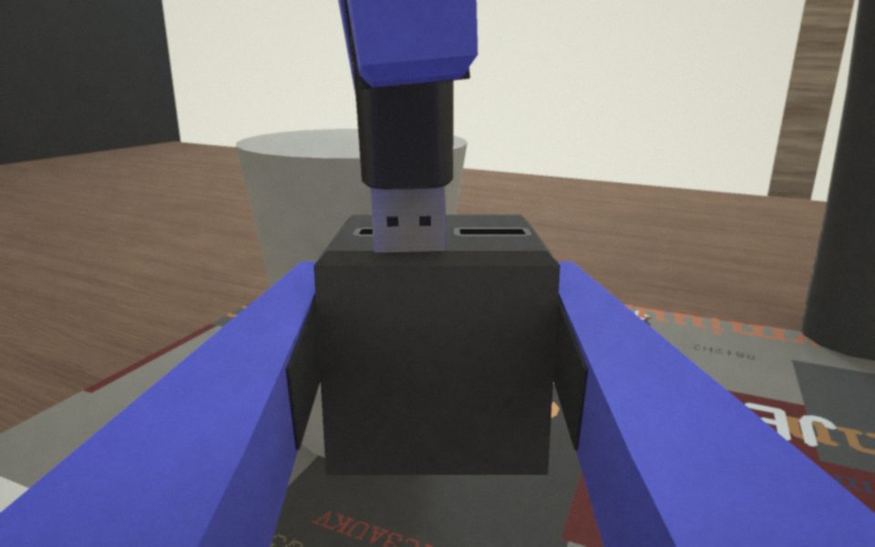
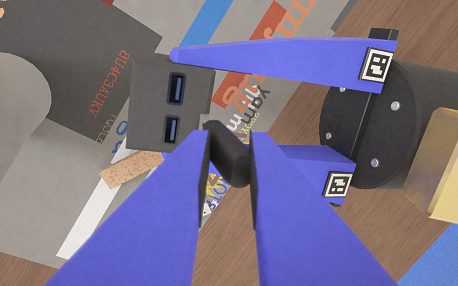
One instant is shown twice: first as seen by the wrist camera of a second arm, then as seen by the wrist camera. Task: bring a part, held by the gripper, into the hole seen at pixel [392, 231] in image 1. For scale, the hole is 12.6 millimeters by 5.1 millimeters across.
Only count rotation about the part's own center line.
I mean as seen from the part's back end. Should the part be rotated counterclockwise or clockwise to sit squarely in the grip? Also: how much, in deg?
8° counterclockwise
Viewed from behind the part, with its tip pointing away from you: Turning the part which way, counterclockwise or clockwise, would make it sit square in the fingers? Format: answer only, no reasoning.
Counterclockwise
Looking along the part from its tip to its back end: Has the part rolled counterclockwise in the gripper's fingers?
Yes
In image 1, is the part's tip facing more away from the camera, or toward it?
Away
